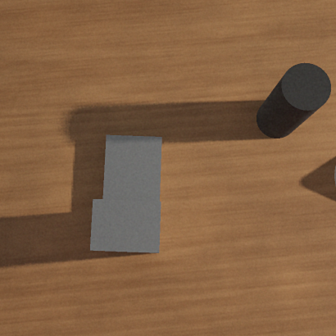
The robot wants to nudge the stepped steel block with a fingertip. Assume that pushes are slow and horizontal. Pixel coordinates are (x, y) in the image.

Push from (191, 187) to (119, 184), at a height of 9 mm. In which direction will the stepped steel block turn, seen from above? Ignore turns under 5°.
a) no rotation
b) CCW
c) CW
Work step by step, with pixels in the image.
In the image, it goes mostly left.
The center of mass is at (129, 214).
The push's line passes above the center of mass.
Pushing left, above the center of mass, turns it counterclockwise.
Answer: b
